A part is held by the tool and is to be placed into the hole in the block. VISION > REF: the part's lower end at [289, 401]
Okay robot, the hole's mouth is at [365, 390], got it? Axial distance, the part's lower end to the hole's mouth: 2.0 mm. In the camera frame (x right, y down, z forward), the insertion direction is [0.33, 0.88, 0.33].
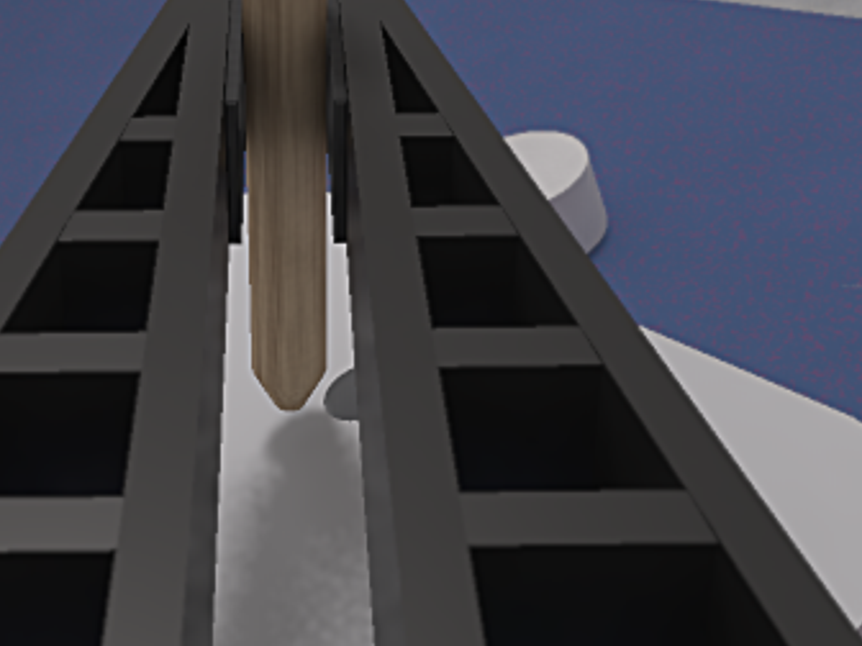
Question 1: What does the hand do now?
Swing the part's back end 17° to the left and 7° away from the viewer, pivoting on its bottom. Move the part 6.4 mm to the right. Then push it straight in.
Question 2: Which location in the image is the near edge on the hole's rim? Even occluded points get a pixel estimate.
[376, 415]
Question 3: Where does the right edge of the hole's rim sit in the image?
[405, 373]
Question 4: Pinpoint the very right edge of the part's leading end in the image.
[305, 398]
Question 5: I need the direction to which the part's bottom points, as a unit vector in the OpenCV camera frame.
[0.01, 0.92, 0.40]
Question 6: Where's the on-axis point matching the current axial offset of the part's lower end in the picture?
[358, 372]
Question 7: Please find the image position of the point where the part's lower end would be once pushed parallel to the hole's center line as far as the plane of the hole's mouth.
[297, 419]
